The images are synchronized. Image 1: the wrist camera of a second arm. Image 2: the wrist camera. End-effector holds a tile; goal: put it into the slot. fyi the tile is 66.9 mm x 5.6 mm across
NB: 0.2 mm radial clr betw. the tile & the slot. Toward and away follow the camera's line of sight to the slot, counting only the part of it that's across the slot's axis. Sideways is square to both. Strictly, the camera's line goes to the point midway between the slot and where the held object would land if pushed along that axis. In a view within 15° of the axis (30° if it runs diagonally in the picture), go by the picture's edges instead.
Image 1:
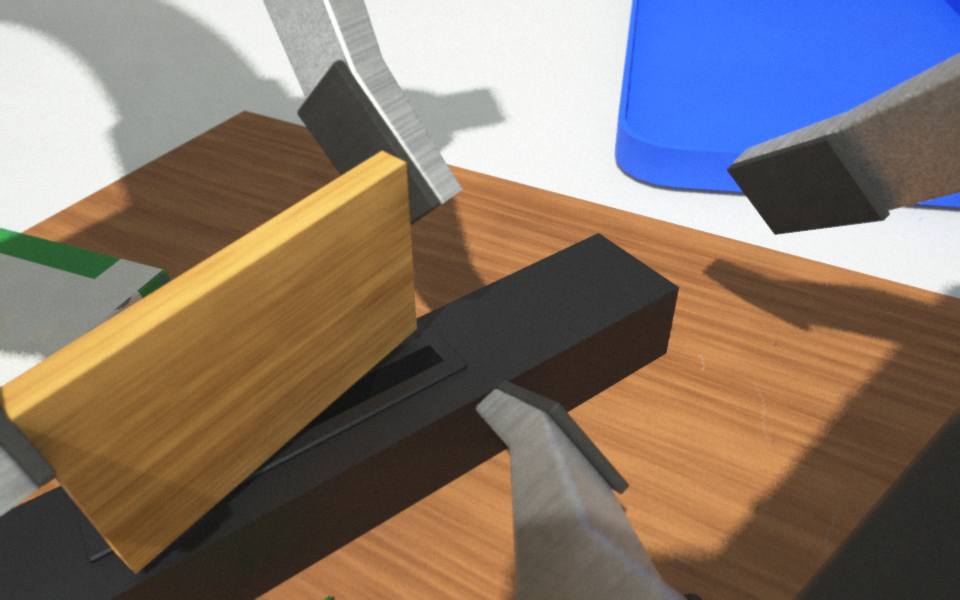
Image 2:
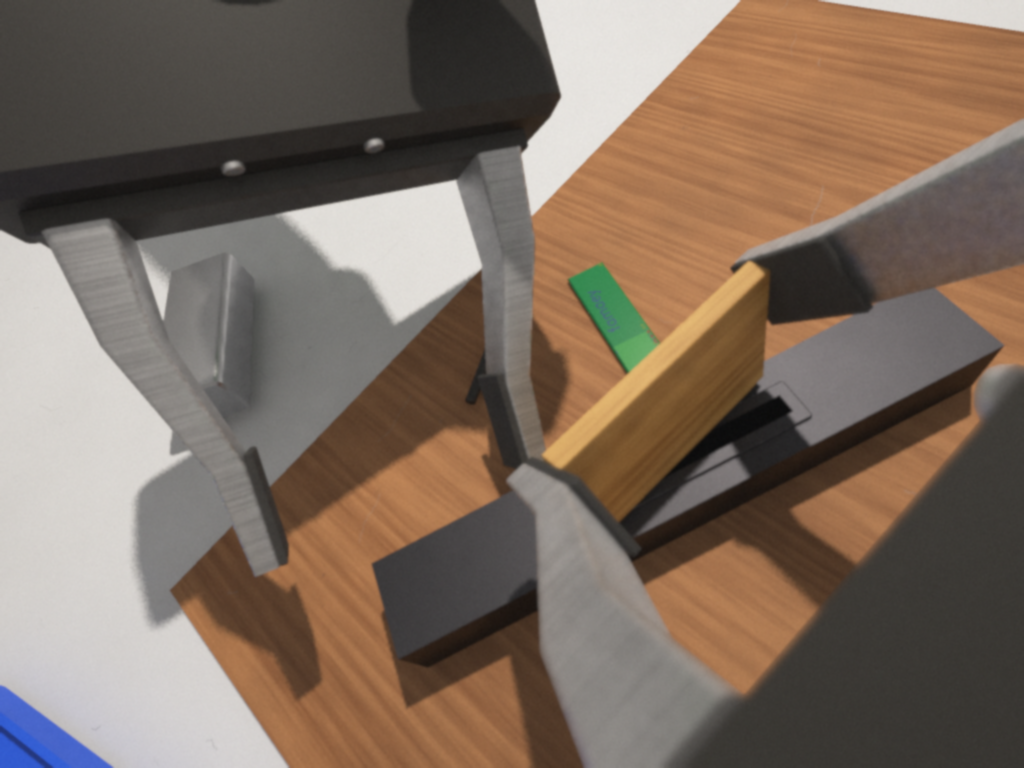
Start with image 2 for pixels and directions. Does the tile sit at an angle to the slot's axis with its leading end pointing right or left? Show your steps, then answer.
Leading end at [675, 451]
30 mm back along its center line: [665, 389]
If it were straight, that would be at [673, 398]
The difference has a component of 7.8 px left
At about 4.45 px/mm, that's 7.8 / 4.45 = 1.8 mm
Its upper end leans asin(1.8 / 30) = 3° that way, so its leading end points right
Answer: right
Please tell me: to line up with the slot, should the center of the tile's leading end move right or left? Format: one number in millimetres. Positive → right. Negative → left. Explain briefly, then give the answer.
Leading end at [675, 451], slot at [678, 458]
Gap along the axis ≈ 2.1 mm
Pushed straight in, it lands at [675, 454]
Its miss has a component of 2.8 px left
Scale that way ≈ 3.77 px/mm
Offset = 2.8 / 3.77 = 0.7 mm
Answer: 0.7
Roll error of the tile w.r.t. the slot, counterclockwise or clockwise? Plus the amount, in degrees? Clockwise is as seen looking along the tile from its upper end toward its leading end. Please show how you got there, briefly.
Across its leading end, its midline runs from [588, 537] to [754, 372]
Matched to the slot, that would run from [566, 508] to [783, 394]
So it's rolled about 18° counterclockwise
Answer: counterclockwise, 18°
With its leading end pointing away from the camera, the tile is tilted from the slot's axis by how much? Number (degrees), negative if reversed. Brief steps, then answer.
If it were straight, the tile would be seen about 24° from end-on
It's seen about 29° from end-on
Its upper end leans 29 - 24 = 5° farther from the camera, so its leading end points closer to the camera
Answer: -5
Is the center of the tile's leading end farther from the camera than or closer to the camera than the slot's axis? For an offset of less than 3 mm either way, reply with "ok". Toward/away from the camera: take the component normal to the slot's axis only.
ok
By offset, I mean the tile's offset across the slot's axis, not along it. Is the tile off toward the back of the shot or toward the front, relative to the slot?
Toward the back
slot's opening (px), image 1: [287, 427]
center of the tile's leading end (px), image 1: [287, 425]
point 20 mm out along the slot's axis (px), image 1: [260, 353]
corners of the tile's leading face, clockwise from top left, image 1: [115, 553], [397, 317], [416, 329], [136, 574]
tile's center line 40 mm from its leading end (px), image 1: [238, 267]
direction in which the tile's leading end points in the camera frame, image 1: [-0.02, 0.71, 0.71]
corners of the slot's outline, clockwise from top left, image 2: [564, 505], [779, 394], [793, 411], [574, 524]
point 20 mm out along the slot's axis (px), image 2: [677, 426]
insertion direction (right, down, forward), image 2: [0.24, 0.50, 0.83]
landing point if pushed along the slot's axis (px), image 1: [290, 432]
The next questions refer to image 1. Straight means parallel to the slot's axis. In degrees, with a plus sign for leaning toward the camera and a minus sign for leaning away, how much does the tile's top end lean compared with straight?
+6°
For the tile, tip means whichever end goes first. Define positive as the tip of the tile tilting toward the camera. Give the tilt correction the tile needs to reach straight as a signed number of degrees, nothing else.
6
